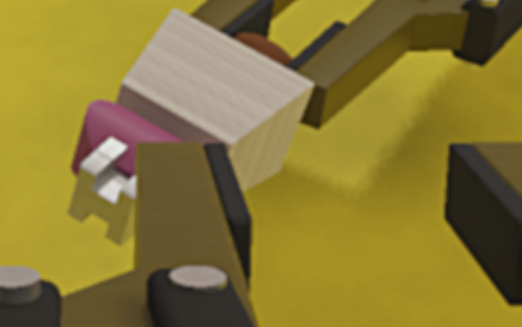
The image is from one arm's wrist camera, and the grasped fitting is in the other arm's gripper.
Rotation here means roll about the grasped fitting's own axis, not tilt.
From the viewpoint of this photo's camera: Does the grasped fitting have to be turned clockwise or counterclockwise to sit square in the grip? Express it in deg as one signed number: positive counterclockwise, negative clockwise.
10
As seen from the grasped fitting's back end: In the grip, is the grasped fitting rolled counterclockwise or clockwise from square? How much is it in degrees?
counterclockwise, 10 degrees
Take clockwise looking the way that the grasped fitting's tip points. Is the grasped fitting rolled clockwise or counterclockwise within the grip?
counterclockwise
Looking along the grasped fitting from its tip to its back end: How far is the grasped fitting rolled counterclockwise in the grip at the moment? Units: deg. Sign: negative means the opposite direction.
-10
